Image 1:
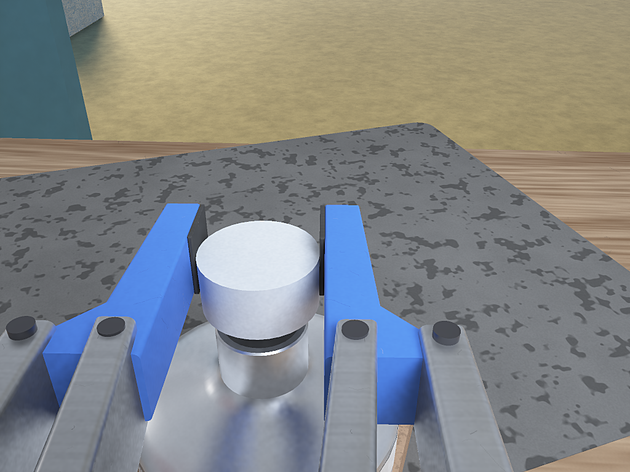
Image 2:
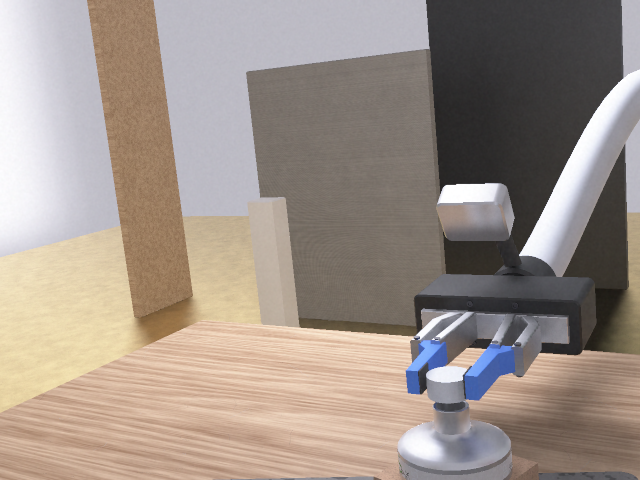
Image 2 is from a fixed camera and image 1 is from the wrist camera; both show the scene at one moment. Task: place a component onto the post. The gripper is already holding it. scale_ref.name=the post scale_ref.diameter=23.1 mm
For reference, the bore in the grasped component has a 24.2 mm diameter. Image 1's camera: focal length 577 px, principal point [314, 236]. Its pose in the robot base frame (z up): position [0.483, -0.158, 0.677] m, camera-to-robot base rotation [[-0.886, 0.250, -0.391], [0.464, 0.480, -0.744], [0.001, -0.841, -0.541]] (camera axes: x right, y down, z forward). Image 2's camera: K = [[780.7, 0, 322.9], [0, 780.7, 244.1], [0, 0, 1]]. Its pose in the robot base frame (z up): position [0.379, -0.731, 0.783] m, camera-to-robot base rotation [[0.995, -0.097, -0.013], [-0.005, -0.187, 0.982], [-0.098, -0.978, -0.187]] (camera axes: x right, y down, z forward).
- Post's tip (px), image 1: [261, 321]
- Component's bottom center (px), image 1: [261, 300]
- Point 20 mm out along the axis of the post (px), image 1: [257, 255]
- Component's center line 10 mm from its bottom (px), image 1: [259, 266]
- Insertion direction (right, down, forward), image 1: [0.00, 0.84, 0.54]
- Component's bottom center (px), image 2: [449, 394]
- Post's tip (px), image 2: [450, 405]
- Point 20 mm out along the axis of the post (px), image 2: [448, 375]
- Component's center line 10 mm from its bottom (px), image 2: [448, 380]
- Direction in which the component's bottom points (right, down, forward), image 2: [0.10, 0.98, 0.19]
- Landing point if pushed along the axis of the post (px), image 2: [450, 404]
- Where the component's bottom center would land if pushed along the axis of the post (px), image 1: [262, 321]
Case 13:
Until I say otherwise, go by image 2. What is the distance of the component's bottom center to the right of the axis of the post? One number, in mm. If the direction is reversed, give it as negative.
-0.2
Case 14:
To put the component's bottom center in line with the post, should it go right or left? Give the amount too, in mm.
Right, 0.2 mm
